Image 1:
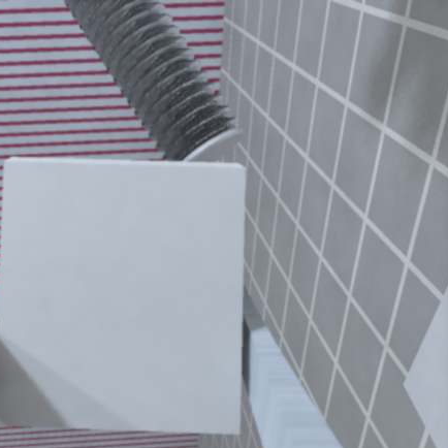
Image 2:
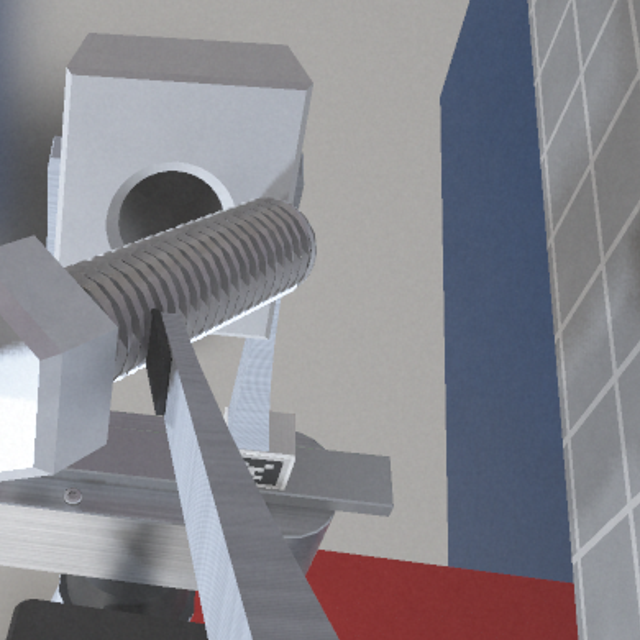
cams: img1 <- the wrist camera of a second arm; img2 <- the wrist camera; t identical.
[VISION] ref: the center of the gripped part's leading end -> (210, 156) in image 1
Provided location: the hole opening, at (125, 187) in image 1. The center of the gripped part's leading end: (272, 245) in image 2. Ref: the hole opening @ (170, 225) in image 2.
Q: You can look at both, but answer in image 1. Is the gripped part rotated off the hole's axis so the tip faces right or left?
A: right

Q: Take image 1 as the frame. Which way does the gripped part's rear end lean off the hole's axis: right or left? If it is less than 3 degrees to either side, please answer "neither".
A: left

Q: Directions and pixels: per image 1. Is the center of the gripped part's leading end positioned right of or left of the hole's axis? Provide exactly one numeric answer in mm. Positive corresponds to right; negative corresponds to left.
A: +15.9

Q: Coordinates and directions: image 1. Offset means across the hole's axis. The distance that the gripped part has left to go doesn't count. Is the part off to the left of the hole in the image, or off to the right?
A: It's off to the right.
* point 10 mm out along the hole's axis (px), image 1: (127, 135)
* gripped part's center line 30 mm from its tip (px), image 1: (127, 26)
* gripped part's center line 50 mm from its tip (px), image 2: (73, 331)
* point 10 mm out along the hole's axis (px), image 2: (170, 245)
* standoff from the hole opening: 6.3 mm
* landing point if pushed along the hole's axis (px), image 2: (268, 233)
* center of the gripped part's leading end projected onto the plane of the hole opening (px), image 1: (209, 189)
